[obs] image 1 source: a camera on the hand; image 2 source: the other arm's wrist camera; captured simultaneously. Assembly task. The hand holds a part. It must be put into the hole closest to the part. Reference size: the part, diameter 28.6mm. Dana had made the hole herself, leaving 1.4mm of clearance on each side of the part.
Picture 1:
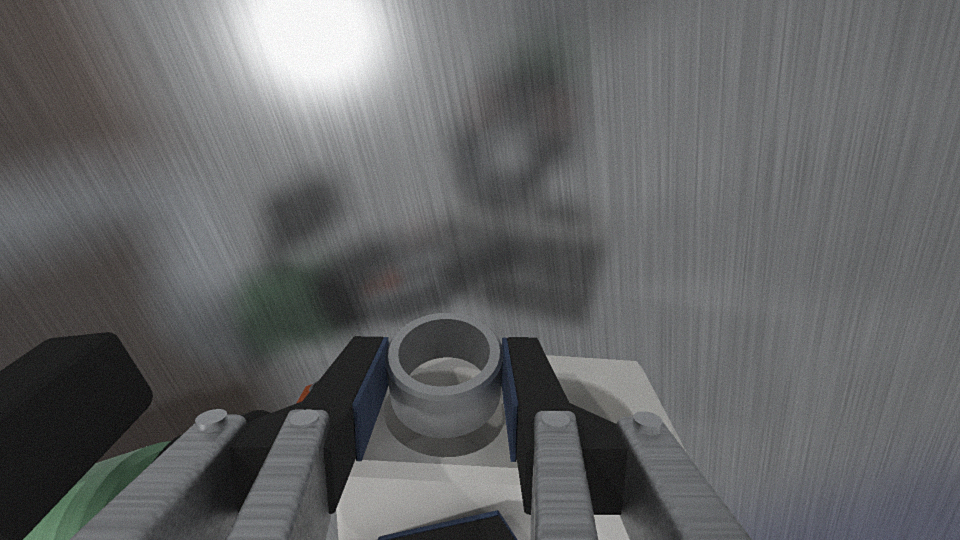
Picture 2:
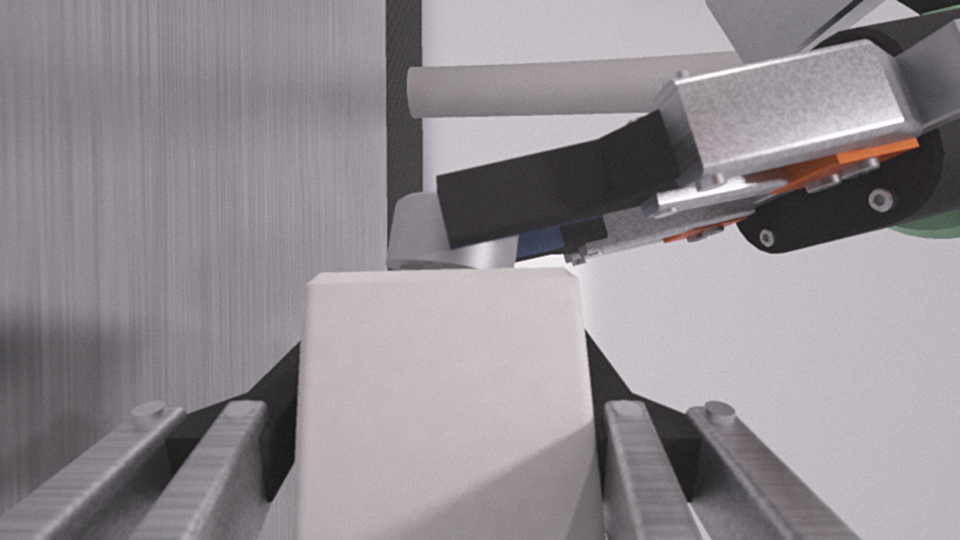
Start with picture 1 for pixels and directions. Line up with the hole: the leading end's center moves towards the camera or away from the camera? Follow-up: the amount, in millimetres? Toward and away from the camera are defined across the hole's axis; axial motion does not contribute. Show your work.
Picture 1: leading end at [446, 389], hole at [445, 408]
Picture 2: leading end at [449, 274], hole at [461, 292]
Let g be the gap along the axis, d the offset away from picture 1's camera, and s the offset to the right in picture 1
s ≈ -0.1 mm
In picture 1 it looks 4.7 mm out along the axis: 0.73 g + 0.68 d = 4.7
In picture 2 it looks -2.5 mm across the axis (right is positive): -1.0 d - 0.06 s = -2.5
Solving: g = 4.1 mm, d = 2.5 mm
=> 2.5 mm towards
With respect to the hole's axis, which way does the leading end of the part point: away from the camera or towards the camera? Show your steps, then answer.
Leading end at [446, 389]
10 mm back along its center line: [444, 362]
If it were straight, that would be at [448, 358]
The difference has a component of 4.4 px towards the camera
At about 2.5 px/mm, that's 4.4 / 2.5 = 1.8 mm
Its back end leans asin(1.8 / 10) = 10° that way, so its leading end points away from the camera
=> away
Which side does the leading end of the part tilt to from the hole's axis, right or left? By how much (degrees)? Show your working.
Leading end at [446, 389]
10 mm back along its center line: [444, 362]
If it were straight, that would be at [448, 358]
The difference has a component of 3.1 px left
At about 4.02 px/mm, that's 3.1 / 4.02 = 0.8 mm
Its back end leans asin(0.8 / 10) = 5° that way, so its leading end points right
=> 5° right
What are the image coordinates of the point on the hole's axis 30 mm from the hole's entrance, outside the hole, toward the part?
[452, 309]
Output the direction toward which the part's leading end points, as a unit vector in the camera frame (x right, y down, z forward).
[-0.01, 0.81, 0.59]
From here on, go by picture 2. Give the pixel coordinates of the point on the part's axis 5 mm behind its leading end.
[452, 253]
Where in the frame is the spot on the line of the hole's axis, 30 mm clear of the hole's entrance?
[456, 168]
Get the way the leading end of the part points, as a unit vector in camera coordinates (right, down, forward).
[-0.14, 0.97, -0.18]
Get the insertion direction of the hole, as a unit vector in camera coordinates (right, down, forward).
[0.05, 0.97, -0.25]
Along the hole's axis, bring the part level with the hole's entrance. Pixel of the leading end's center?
[449, 292]
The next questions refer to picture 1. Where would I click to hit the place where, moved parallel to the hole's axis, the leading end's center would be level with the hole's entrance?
[445, 401]
